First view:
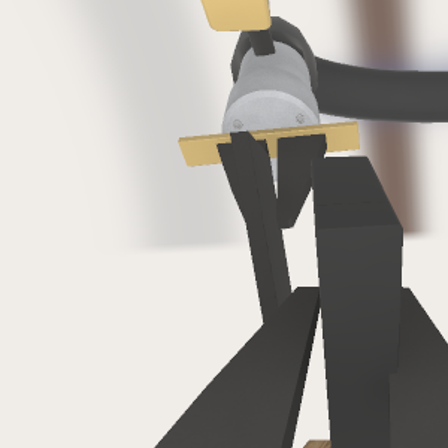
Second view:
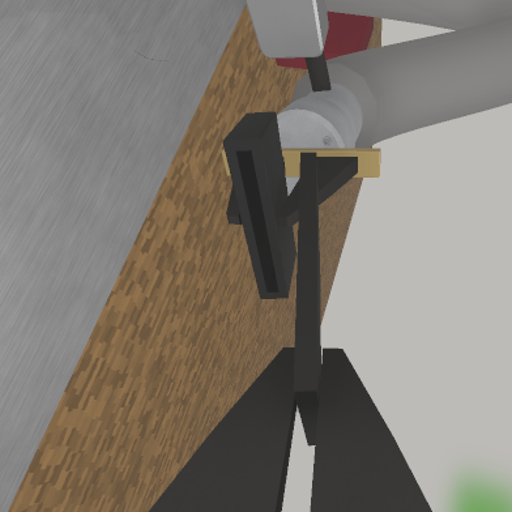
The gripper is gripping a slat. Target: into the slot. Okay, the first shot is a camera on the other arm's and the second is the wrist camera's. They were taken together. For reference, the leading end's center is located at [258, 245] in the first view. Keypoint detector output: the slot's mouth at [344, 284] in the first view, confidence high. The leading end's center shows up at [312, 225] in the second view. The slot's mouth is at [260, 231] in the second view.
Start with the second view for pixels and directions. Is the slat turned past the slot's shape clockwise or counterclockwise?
clockwise

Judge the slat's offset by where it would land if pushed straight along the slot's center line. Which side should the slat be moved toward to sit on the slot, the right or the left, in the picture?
left

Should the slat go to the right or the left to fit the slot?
It should go to the left.

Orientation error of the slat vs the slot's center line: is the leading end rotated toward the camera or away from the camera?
toward

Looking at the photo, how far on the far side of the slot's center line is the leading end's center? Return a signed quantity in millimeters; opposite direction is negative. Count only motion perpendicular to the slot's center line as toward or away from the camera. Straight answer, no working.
-17

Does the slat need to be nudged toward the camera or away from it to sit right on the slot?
Away from it

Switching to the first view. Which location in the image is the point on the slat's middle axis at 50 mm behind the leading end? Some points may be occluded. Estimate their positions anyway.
[271, 231]

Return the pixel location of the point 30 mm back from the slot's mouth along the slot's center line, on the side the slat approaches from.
[337, 239]

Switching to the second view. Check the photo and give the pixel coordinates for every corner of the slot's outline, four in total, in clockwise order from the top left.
[235, 151], [251, 150], [278, 292], [267, 292]

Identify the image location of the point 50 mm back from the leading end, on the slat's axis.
[311, 338]

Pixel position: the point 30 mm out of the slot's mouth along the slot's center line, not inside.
[246, 269]

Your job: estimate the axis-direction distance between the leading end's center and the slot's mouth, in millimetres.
13 mm

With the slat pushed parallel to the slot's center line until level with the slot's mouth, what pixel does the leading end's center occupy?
[314, 211]

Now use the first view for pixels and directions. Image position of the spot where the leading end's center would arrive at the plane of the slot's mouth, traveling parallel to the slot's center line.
[254, 266]

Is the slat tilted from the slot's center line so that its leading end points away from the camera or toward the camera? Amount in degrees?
toward, 21°

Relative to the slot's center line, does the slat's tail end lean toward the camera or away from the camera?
away
